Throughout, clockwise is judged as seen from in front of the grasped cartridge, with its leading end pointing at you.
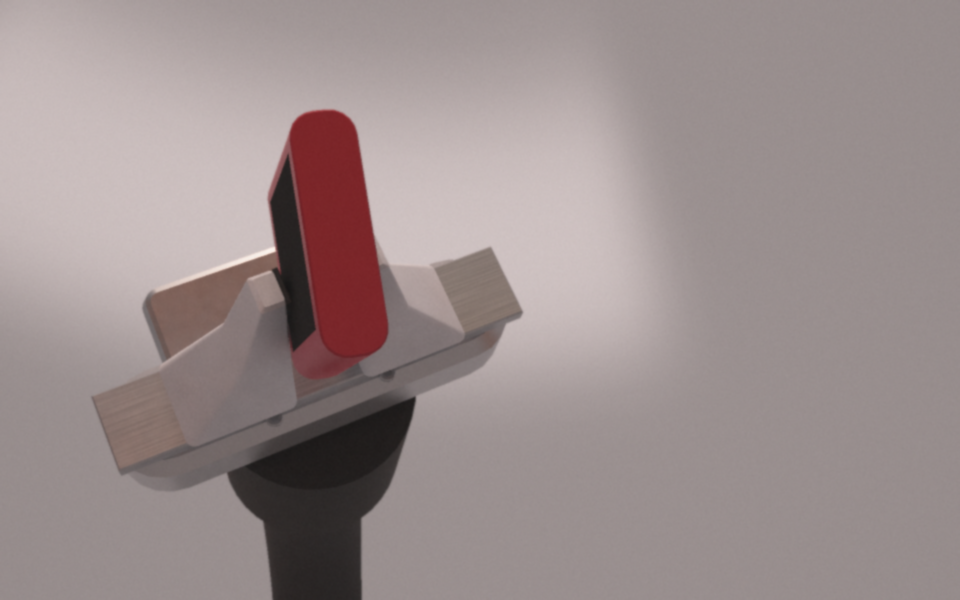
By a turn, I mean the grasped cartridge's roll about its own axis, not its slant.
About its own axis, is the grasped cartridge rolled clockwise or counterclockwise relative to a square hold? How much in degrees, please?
clockwise, 13°

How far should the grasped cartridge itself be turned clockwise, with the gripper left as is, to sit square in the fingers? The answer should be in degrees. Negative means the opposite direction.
-13
